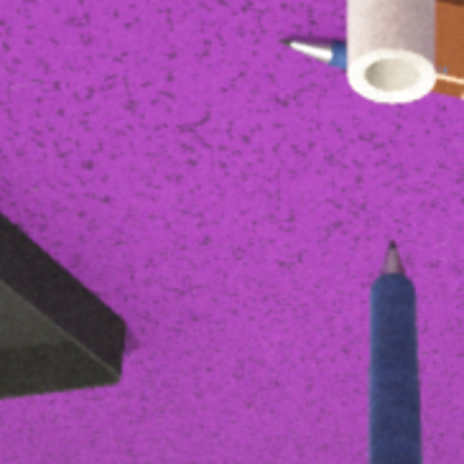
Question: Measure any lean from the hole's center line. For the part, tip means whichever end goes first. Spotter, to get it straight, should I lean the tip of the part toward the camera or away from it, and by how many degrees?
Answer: Toward the camera, 34°
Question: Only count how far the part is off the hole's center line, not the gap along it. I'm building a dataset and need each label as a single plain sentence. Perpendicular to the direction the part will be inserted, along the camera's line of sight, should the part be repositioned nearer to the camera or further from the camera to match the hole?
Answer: It should be repositioned nearer to the camera.
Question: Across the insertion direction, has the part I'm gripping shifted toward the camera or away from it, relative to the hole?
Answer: It has shifted away from the camera.
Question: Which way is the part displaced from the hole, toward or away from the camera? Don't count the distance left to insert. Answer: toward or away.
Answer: away
